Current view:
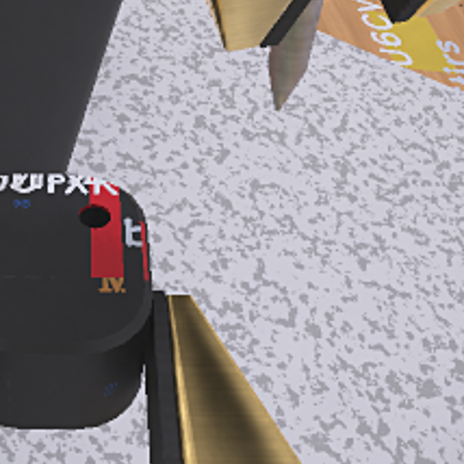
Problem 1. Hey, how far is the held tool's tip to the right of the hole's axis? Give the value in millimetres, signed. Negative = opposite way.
17
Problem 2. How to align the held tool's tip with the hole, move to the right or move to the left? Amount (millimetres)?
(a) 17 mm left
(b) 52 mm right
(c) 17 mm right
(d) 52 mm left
a
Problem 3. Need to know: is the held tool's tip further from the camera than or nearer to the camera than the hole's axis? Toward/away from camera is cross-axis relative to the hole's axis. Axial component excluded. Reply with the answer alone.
Nearer
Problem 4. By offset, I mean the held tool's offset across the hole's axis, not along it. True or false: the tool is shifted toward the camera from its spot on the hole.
True
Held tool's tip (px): (277, 109)
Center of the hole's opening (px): (94, 216)
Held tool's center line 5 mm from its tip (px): (286, 67)
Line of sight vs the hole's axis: 43°
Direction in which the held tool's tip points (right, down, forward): [-0.02, 0.76, 0.65]
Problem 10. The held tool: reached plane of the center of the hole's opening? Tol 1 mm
No
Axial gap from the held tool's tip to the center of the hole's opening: 29 mm
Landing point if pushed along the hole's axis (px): (233, 307)
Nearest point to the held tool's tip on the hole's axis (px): (107, 21)
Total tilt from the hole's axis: 0°
